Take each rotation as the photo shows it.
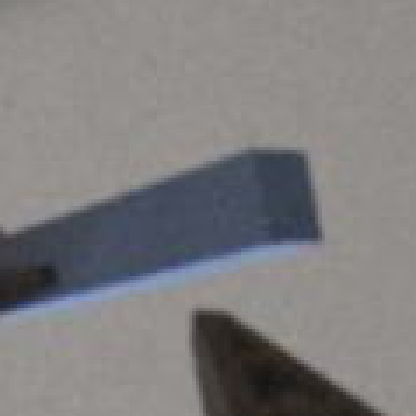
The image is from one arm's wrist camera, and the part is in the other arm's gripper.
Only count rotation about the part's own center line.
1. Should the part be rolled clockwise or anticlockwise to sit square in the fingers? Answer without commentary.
anticlockwise
